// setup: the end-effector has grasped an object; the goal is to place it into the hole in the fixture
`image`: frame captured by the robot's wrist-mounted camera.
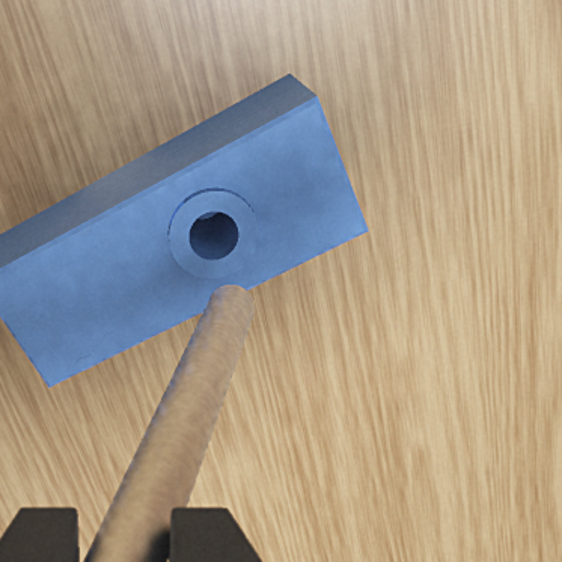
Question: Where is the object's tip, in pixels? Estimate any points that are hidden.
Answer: (232, 304)
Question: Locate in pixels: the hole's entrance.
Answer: (213, 236)
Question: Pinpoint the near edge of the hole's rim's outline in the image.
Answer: (206, 212)
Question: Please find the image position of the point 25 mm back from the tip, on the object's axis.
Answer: (203, 373)
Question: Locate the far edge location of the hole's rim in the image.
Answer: (220, 258)
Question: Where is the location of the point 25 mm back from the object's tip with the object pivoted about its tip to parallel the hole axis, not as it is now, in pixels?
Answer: (252, 374)
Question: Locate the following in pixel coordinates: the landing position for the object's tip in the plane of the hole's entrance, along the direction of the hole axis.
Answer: (211, 231)
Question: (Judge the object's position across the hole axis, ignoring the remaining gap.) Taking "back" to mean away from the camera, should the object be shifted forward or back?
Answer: back
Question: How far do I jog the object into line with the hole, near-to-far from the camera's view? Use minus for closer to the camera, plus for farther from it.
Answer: +1.0 mm
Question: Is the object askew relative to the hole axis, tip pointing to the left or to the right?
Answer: right
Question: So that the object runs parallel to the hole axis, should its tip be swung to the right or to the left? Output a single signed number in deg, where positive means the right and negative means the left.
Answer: -15.4
